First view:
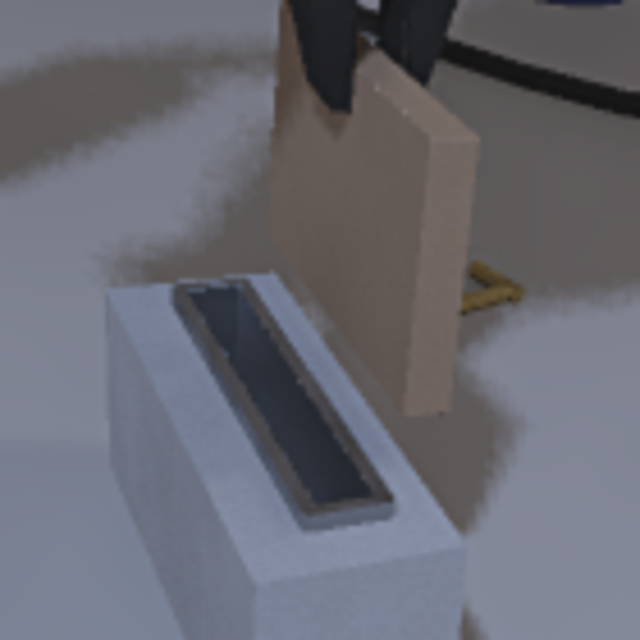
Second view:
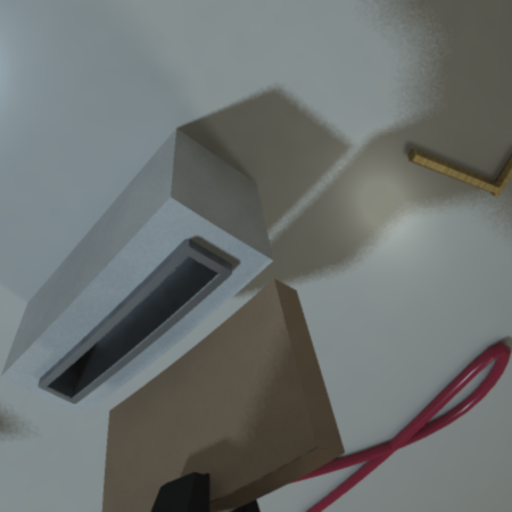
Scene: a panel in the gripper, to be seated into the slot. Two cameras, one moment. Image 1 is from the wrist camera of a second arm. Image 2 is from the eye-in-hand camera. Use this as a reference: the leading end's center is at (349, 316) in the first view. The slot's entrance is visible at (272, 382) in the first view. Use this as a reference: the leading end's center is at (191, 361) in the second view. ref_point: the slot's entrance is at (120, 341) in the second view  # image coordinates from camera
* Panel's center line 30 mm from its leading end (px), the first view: (365, 116)
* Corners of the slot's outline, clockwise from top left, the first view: (187, 289), (237, 284), (375, 495), (315, 504)
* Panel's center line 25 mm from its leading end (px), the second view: (197, 457)
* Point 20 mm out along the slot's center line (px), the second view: (110, 412)
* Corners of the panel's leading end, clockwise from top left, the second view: (109, 410), (273, 277), (296, 289), (130, 417)
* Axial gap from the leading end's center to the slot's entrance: 4 mm
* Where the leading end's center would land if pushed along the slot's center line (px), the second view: (191, 347)
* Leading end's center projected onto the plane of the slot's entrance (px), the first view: (348, 342)
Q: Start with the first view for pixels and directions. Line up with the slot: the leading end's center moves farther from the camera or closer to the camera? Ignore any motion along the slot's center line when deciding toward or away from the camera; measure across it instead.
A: Closer
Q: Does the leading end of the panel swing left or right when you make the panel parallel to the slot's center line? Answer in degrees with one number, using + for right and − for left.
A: +2
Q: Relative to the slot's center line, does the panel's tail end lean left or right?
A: Right
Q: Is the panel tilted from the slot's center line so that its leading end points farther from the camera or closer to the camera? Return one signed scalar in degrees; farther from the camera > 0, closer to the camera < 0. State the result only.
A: -1
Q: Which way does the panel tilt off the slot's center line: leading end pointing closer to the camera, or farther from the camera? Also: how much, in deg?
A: Closer, 1 degree
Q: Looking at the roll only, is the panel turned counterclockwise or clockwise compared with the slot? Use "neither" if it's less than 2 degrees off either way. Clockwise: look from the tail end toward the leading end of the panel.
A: neither
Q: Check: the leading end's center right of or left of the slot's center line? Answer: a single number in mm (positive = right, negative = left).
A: +10
